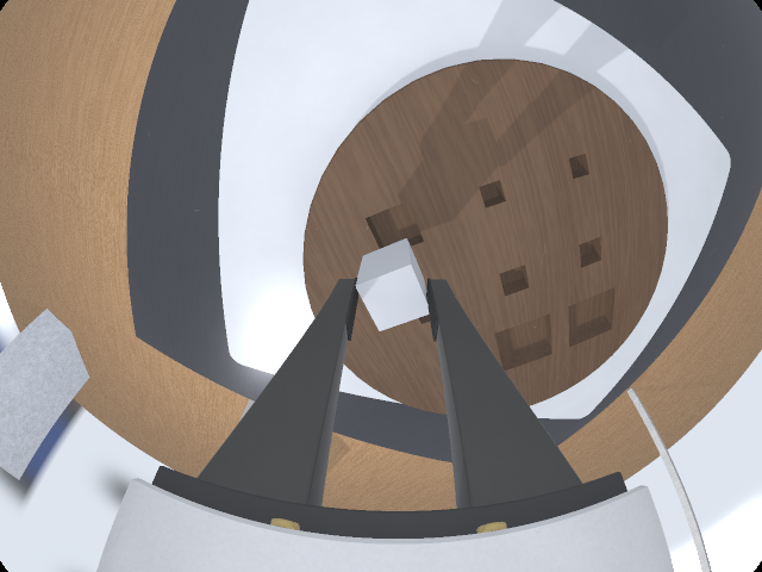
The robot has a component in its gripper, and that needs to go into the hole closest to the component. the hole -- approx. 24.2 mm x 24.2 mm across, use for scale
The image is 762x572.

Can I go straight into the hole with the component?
No. Swing the component's rear end 3.7° away from the camera, pivoting on its leading end. Move the component 0.07 cm left and 1.05 cm towards the camera. Then push it straight in.
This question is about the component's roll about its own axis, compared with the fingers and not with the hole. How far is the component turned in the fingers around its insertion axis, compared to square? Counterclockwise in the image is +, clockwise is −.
23.1°
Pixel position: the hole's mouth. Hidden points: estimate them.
(394, 229)
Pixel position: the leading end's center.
(394, 267)
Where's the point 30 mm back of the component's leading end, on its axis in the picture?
(394, 297)
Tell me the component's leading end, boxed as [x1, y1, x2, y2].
[362, 238, 424, 294]
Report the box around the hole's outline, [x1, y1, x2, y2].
[365, 201, 424, 256]
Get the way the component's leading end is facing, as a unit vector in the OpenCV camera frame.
[0.04, -0.45, 0.89]
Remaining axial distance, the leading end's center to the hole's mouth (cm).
2.38 cm
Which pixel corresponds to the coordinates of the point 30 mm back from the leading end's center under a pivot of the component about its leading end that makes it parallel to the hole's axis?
(391, 302)
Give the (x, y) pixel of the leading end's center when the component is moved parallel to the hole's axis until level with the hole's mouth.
(395, 248)
